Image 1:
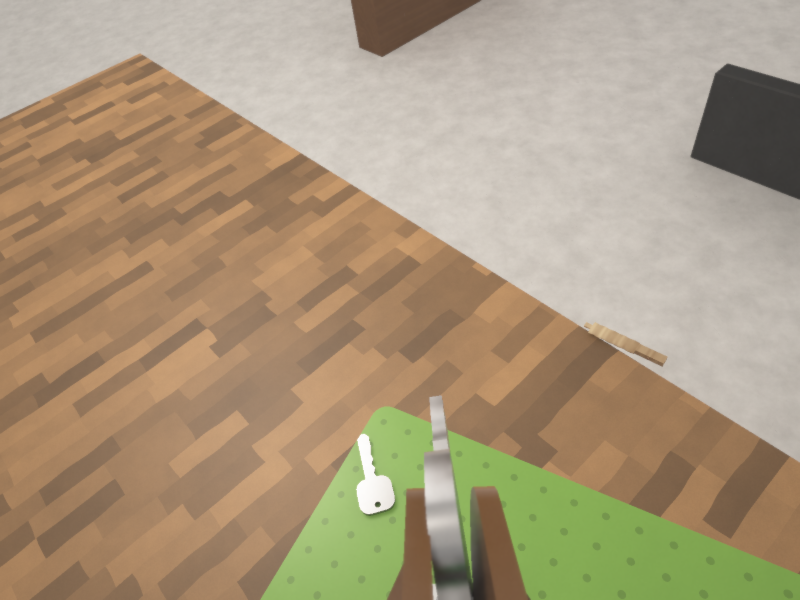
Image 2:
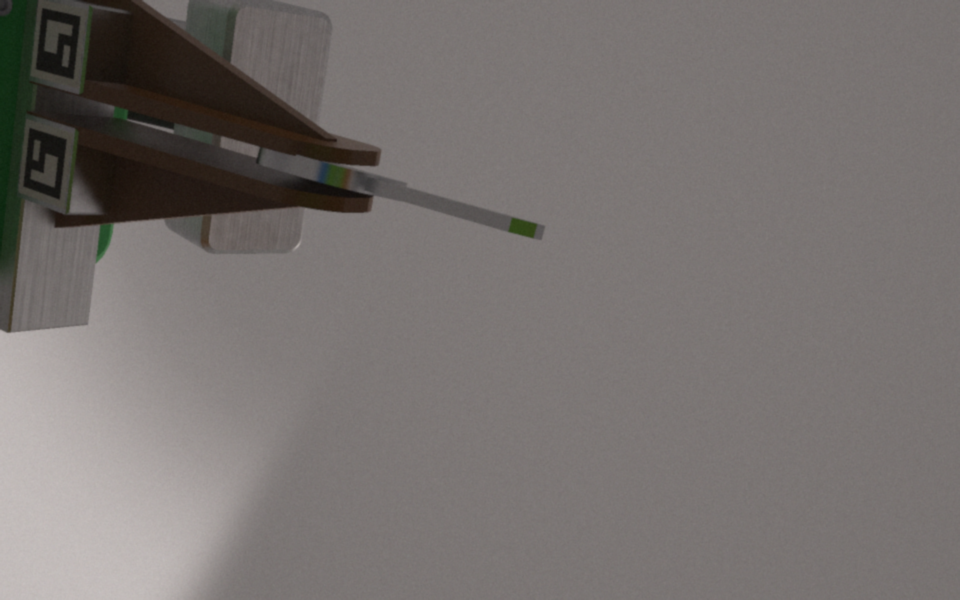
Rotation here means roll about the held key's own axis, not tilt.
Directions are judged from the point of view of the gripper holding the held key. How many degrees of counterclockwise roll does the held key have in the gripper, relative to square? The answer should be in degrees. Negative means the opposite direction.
7
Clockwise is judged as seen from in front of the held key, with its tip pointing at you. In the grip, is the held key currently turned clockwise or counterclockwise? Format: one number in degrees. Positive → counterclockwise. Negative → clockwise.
-7
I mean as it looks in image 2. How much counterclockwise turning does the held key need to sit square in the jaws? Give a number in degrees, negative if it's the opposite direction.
7
